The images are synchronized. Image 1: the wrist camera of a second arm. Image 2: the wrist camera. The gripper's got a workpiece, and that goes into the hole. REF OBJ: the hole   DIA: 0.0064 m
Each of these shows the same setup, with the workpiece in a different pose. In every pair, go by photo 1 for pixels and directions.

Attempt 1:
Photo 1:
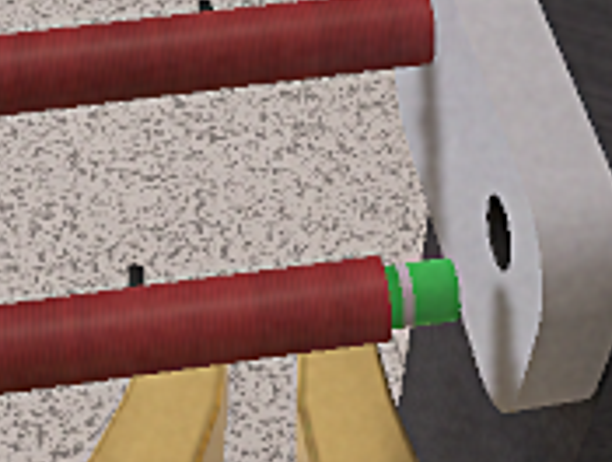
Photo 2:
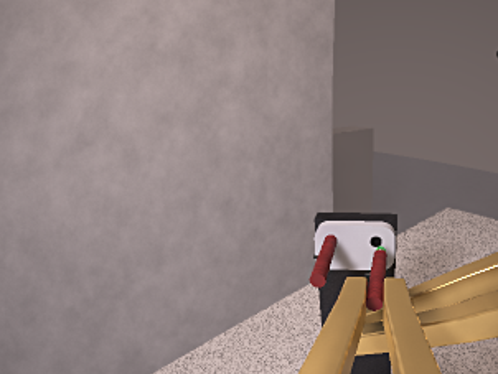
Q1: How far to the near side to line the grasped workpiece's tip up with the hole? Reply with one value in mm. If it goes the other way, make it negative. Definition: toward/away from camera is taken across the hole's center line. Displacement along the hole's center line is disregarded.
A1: +1
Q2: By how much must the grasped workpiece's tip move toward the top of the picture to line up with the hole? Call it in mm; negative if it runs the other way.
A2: +4
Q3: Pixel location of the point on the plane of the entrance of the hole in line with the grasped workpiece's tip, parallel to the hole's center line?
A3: (502, 281)

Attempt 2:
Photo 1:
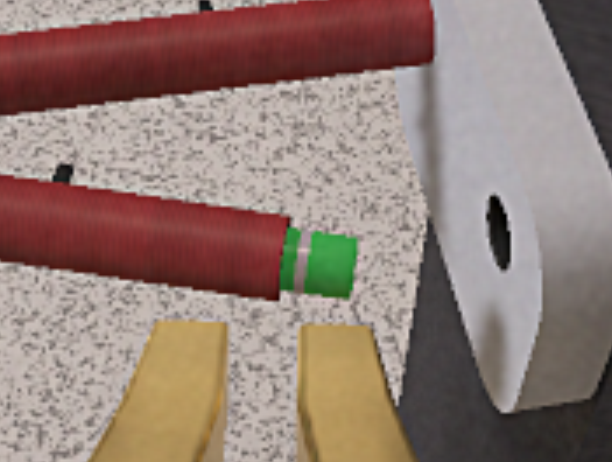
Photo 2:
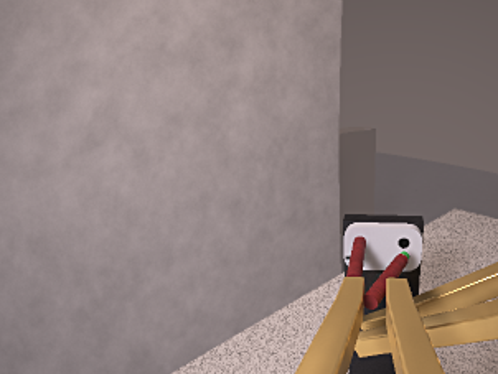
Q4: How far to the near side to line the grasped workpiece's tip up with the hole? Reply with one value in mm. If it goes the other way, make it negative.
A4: +2
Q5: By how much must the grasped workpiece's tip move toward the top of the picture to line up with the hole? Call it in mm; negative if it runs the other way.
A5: +1
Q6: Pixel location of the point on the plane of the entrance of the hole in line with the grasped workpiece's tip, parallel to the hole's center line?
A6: (496, 248)

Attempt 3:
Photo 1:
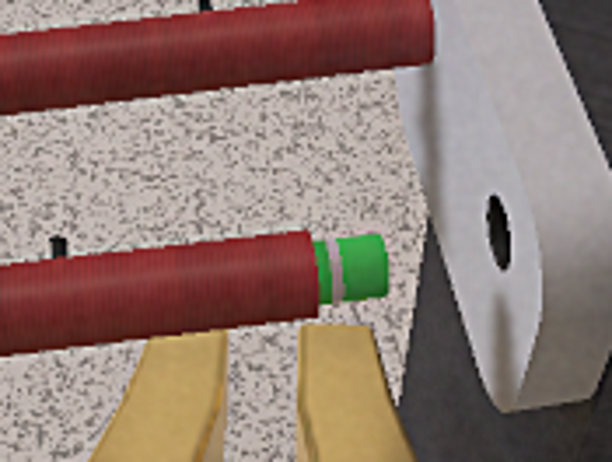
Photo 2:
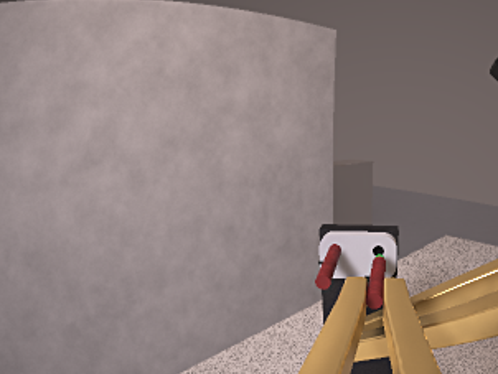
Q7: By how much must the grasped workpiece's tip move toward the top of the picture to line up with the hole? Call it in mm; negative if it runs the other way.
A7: +1
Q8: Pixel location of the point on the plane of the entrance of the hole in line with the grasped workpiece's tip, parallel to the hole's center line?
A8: (500, 248)

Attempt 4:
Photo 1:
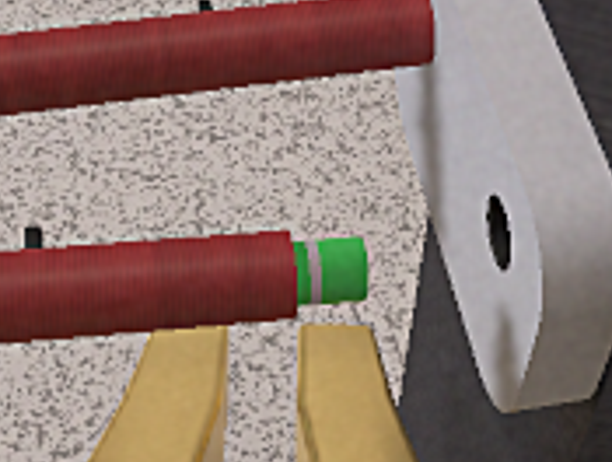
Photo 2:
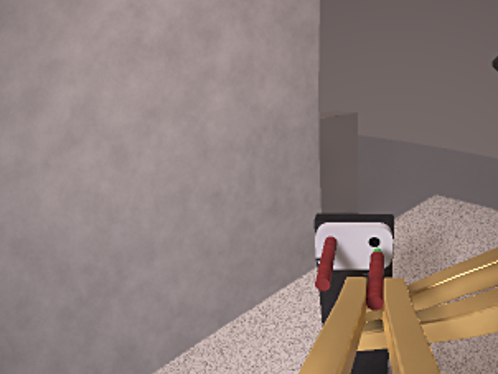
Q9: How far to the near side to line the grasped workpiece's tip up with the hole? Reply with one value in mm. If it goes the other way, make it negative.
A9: -1
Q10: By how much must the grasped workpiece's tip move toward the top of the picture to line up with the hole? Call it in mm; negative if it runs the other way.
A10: +1
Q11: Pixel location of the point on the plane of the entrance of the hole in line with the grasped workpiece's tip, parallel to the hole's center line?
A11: (503, 248)

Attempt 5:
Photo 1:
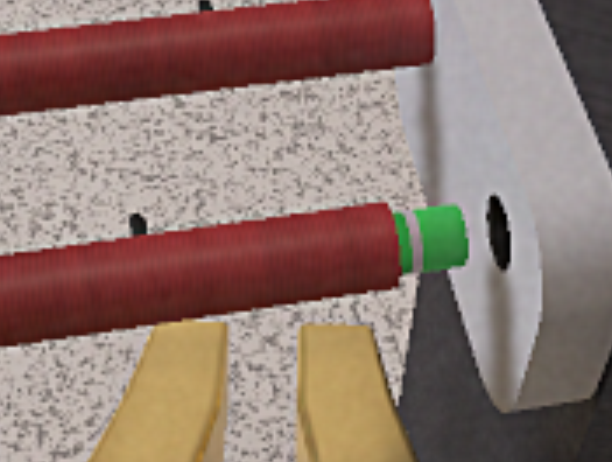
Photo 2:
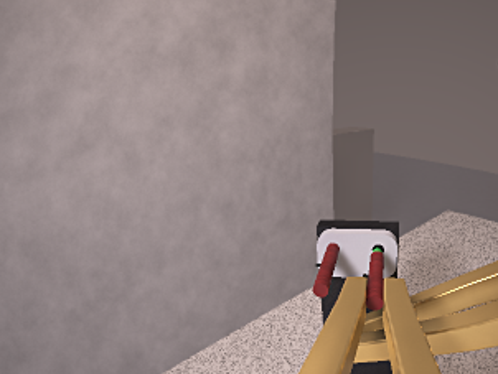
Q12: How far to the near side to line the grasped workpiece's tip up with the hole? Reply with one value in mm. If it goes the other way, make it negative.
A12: 0
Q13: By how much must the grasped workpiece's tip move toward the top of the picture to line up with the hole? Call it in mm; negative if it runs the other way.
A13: 0
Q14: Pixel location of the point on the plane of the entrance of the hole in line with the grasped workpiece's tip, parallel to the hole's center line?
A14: (497, 229)
